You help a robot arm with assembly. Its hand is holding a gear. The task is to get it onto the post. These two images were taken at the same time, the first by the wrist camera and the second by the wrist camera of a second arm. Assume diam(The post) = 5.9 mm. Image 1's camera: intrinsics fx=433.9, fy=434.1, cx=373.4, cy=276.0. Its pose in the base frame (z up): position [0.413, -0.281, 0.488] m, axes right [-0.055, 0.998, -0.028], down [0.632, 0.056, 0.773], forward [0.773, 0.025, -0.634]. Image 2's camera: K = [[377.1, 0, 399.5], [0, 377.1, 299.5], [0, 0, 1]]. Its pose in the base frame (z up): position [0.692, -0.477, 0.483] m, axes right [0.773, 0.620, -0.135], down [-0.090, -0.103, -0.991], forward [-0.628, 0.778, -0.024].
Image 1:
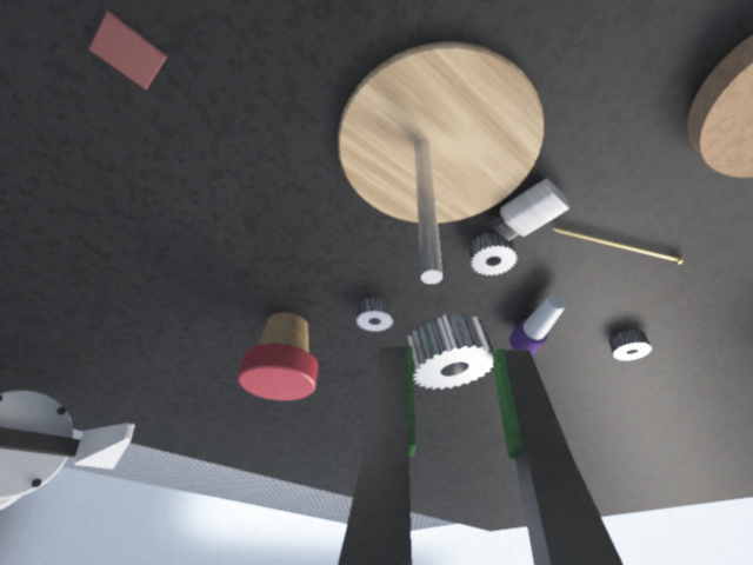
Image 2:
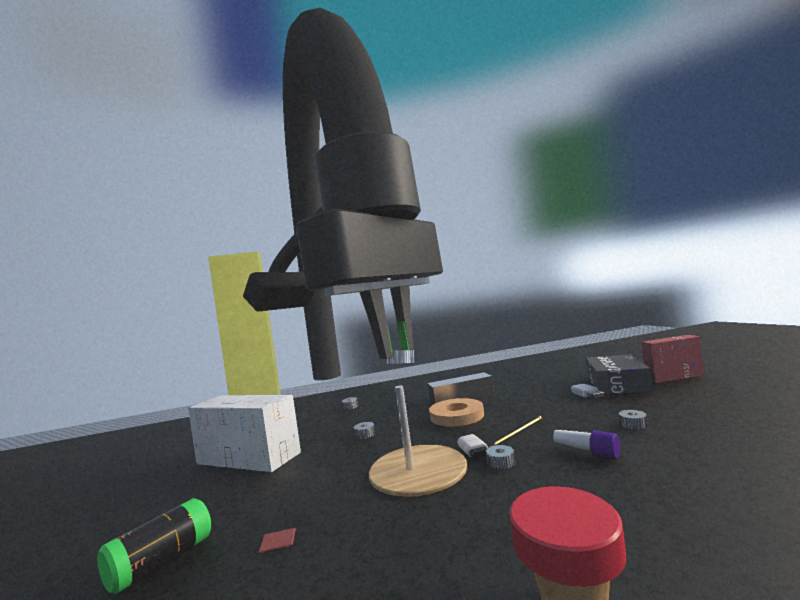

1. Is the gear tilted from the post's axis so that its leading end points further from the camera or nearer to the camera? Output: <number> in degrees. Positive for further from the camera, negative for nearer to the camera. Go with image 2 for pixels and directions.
-9

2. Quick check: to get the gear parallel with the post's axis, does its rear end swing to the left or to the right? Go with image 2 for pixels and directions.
left

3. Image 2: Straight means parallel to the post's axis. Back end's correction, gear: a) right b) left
b

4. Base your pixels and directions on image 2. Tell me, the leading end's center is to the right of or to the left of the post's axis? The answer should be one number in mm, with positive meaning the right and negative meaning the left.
3.6
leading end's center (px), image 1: [444, 337]
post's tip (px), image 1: [431, 277]
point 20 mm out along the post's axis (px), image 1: [436, 339]
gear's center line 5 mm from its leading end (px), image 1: [450, 353]
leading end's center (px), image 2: [400, 362]
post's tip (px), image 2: [399, 386]
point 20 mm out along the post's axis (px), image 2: [395, 360]
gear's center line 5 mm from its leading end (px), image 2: [400, 356]
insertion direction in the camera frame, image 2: [0.13, 0.99, 0.02]
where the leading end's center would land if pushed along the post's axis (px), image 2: [403, 385]
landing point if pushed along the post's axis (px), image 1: [439, 283]
